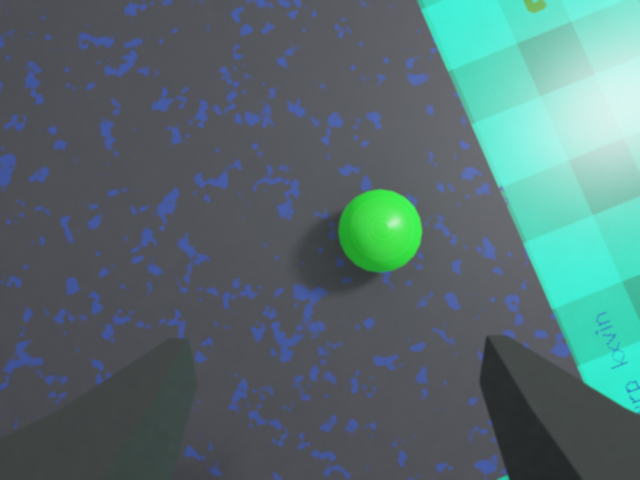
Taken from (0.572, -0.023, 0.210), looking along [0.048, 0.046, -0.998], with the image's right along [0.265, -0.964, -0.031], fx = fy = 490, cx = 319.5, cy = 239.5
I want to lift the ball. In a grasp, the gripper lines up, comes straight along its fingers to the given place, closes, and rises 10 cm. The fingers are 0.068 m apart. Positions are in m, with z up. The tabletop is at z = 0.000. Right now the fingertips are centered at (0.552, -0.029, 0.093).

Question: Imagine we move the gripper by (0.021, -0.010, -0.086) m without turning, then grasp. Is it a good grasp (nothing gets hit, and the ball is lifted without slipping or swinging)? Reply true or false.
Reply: false
